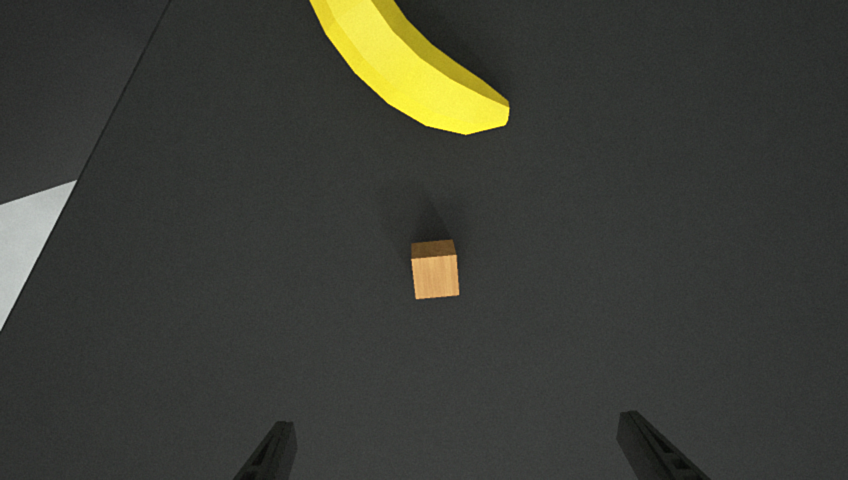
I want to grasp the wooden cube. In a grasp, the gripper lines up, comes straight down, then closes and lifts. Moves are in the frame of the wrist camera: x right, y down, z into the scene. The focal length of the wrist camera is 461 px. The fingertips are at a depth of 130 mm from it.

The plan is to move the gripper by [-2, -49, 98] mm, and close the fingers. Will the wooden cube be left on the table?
No.

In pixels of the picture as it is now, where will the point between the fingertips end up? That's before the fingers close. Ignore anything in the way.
[439, 249]

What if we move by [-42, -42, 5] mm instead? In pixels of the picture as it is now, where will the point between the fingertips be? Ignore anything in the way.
[313, 280]
